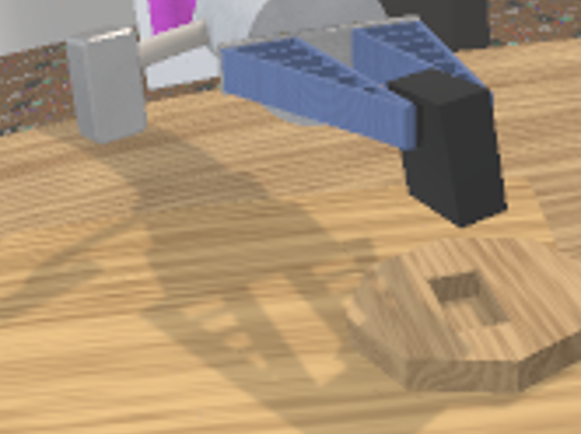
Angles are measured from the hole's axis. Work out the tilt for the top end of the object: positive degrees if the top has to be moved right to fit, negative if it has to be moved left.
+6°

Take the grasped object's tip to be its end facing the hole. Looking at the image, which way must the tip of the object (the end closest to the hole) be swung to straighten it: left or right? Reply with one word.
left

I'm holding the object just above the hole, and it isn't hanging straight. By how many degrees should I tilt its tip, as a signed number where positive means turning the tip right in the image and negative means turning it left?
-6°

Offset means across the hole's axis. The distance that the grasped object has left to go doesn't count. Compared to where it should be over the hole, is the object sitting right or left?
left

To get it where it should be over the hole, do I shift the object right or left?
right

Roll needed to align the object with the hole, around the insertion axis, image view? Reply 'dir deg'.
cw 14

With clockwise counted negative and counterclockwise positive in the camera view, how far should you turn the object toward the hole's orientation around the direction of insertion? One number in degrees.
-14°

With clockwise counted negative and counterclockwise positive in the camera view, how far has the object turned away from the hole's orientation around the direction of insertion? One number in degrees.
+14°
